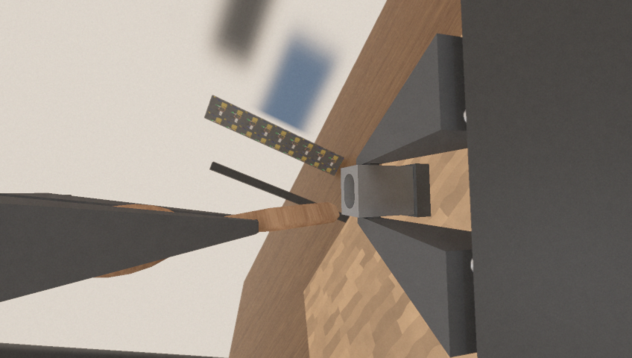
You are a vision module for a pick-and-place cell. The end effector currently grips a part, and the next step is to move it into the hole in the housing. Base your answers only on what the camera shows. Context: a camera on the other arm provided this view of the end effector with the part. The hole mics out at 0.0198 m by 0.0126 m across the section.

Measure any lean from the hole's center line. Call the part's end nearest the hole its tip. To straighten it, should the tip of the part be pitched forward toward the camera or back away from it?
The tip should be pitched forward toward the camera.

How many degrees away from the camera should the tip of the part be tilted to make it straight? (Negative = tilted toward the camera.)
-8°

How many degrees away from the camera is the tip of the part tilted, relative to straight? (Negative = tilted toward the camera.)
8°

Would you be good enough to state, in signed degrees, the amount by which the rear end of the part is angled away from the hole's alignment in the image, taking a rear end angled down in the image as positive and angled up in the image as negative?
+4°

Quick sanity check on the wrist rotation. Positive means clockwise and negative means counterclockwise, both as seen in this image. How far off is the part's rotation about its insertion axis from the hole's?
-30°

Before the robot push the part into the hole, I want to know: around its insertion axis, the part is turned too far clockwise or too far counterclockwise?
Too far counterclockwise

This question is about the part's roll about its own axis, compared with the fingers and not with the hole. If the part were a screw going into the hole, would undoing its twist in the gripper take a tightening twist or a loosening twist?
It would take a tightening twist of 30 degrees.

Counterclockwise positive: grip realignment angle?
-30°

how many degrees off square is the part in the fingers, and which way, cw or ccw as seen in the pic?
30° ccw

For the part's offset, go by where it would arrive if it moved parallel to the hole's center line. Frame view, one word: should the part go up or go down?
up

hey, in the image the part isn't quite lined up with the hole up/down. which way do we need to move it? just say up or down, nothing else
up

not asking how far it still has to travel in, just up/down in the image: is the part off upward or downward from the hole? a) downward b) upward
a
